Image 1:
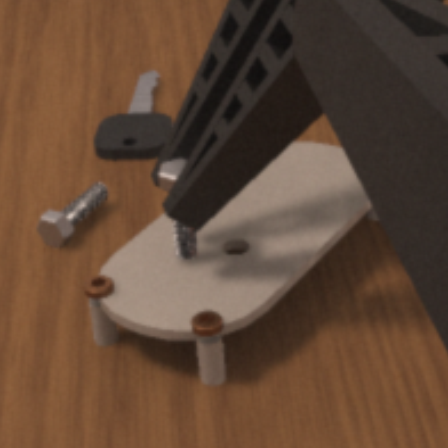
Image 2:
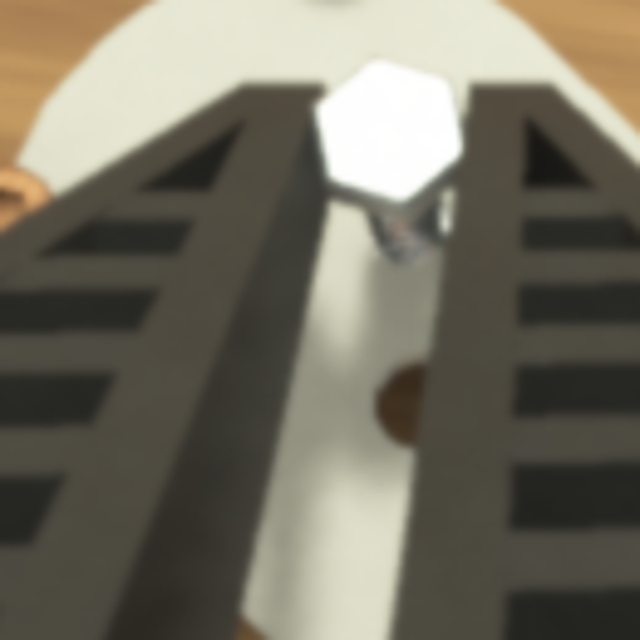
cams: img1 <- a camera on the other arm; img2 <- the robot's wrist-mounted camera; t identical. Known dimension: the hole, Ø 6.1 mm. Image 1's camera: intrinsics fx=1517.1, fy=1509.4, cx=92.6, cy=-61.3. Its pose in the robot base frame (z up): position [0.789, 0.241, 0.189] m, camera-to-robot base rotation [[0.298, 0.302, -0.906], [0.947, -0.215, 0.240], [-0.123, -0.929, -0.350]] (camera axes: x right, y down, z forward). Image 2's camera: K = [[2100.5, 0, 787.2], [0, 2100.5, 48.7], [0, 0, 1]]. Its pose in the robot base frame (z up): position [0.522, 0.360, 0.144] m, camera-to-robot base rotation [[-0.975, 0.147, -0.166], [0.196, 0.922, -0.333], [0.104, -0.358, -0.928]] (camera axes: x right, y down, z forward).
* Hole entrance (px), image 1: (235,247)
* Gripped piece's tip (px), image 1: (186,254)
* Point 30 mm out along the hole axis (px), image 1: (222,122)
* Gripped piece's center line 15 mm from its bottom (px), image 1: (180,192)
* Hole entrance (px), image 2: (423,401)
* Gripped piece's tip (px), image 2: (408,229)
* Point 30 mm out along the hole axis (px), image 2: (387,277)
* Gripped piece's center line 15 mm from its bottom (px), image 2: (395,160)
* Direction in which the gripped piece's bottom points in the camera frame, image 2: [-0.12, 0.34, 0.93]
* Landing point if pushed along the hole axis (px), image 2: (409,234)
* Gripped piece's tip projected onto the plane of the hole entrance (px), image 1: (187,259)
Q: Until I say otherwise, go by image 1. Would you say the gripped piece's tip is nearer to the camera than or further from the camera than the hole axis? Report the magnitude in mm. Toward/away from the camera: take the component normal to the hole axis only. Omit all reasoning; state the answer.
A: 2.8 mm nearer
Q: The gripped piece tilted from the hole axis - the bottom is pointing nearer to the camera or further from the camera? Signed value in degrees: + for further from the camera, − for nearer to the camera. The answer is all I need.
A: -1
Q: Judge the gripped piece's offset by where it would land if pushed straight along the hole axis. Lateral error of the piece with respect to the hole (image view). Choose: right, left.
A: Left
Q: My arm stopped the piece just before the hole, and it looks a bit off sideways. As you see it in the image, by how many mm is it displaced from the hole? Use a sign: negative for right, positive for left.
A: +10.4 mm
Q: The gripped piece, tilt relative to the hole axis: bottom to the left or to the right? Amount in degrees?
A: 1 degree left
